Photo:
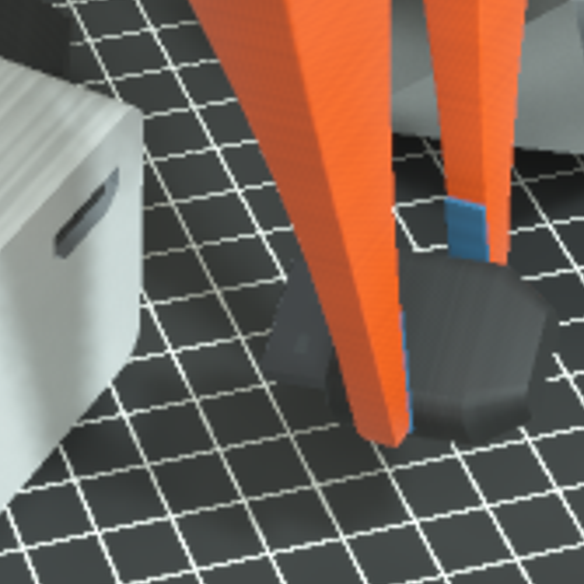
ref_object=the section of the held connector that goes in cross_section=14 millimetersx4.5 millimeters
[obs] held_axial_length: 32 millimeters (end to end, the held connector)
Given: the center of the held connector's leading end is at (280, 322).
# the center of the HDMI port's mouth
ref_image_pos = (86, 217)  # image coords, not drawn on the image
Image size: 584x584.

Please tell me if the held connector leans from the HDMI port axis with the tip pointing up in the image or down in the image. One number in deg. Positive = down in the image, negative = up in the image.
11.5
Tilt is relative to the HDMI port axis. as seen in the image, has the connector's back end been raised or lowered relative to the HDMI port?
it's been raised.
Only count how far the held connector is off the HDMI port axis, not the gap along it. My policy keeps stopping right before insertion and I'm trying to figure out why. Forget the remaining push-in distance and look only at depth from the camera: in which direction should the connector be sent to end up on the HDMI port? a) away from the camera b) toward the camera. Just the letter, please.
b
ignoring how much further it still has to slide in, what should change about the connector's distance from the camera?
make it closer
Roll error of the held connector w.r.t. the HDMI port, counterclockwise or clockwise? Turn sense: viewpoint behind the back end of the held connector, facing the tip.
counterclockwise
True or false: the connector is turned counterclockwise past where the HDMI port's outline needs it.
True
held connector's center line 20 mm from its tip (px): (444, 347)
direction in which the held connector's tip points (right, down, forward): [-0.90, -0.05, 0.44]
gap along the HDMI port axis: 26 mm
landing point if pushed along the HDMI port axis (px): (85, 247)
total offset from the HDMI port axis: 4 mm
